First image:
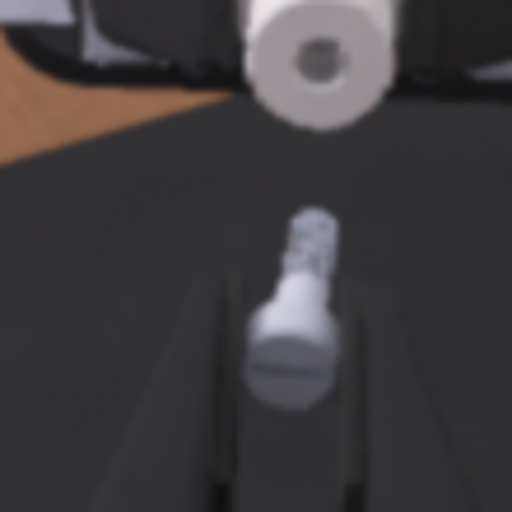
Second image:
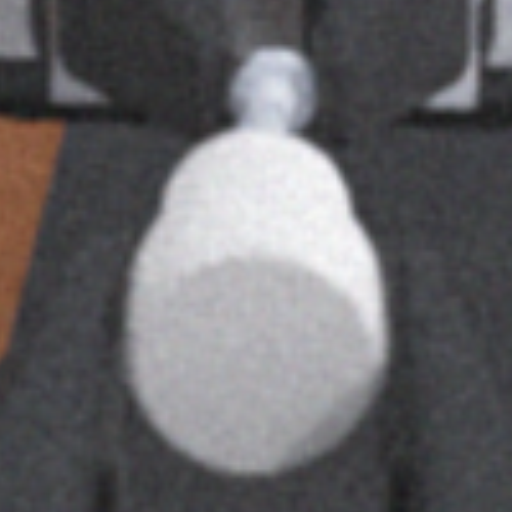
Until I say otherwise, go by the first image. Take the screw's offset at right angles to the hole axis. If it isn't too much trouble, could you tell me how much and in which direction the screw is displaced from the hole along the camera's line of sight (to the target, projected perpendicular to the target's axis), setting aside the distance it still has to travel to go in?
4 mm away from the camera
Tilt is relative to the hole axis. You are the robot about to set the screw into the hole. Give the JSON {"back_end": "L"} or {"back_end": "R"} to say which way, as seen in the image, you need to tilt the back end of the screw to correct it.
{"back_end": "R"}
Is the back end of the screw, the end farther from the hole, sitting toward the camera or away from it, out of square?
Away from it
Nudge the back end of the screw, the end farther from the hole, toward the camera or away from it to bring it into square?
Toward the camera
